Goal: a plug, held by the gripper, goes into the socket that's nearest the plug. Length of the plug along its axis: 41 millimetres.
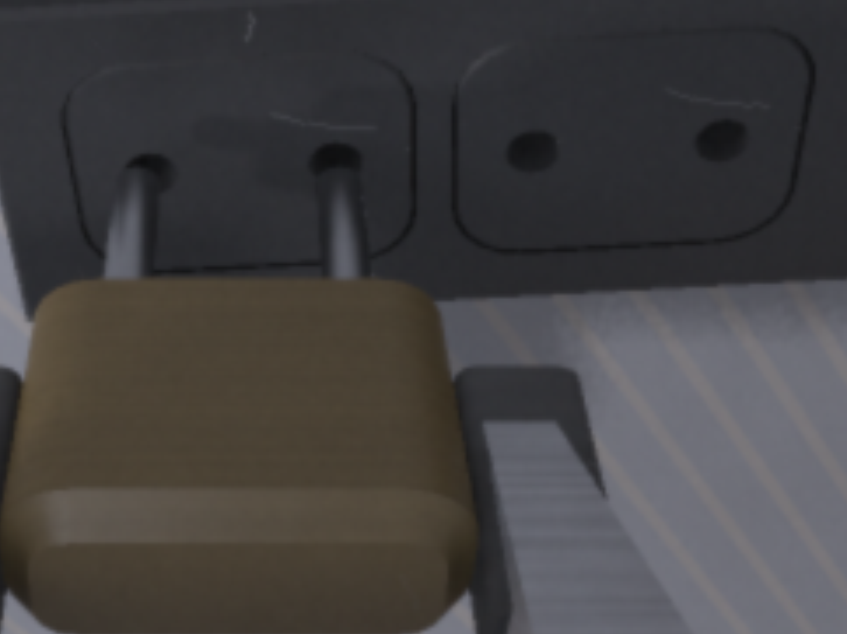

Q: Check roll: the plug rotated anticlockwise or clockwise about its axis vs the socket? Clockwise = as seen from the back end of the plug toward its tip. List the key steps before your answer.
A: Across its tip, its midline runs from [115, 181] to [360, 181]
Matched to the socket, that would run from [116, 187] to [360, 174]
So it's rolled about 4° clockwise
So: Clockwise

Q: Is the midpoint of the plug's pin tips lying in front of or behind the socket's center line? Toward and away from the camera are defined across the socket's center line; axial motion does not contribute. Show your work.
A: Tip at [238, 181], socket at [243, 168]
Gap along the axis ≈ 8.2 mm
Pushed straight in, it lands at [238, 125]
Its miss has a component of 43.7 px toward the viewer
Scale that way ≈ 7.6 px/mm
Offset = 43.7 / 7.6 = 5.8 mm
So: In front

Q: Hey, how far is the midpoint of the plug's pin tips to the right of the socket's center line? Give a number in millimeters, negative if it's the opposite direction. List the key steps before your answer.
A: Tip at [238, 181], socket at [243, 168]
Gap along the axis ≈ 8.2 mm
Pushed straight in, it lands at [238, 125]
Its miss has a component of 5.1 px to the left
Scale that way ≈ 9.87 px/mm
Offset = 5.1 / 9.87 = 0.5 mm
So: -0.5

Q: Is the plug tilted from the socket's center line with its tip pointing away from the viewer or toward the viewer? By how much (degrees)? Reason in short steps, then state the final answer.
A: Tip at [238, 181]
30 mm back along its center line: [238, 450]
If it were straight, that would be at [238, 450]
The difference has a component of 0.0 px away from the viewer
At about 8.6 px/mm, that's 0.0 / 8.6 = 0.0 mm
Its back end leans asin(0.0 / 30) = 0° that way
So: 0 degrees
